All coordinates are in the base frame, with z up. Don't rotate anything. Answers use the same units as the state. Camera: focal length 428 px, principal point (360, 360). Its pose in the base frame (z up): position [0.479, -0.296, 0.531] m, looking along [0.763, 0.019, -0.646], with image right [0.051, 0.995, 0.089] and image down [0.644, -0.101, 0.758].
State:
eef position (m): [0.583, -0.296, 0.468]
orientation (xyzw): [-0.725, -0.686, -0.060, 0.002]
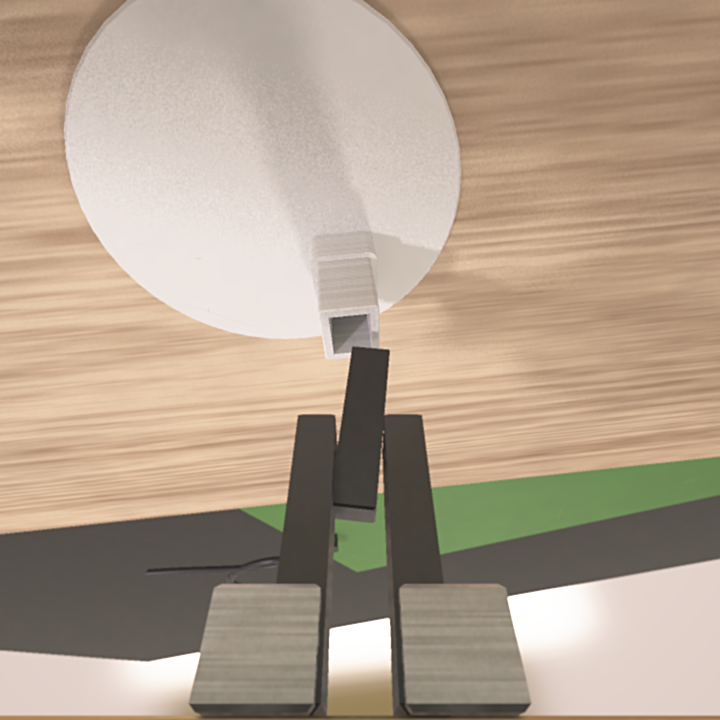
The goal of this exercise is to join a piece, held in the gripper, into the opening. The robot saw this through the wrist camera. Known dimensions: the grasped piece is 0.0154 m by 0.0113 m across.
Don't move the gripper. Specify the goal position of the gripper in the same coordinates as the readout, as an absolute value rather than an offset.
[0.583, -0.296, 0.468]

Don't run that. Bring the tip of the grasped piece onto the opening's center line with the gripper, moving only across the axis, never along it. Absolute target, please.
[0.578, -0.301, 0.468]
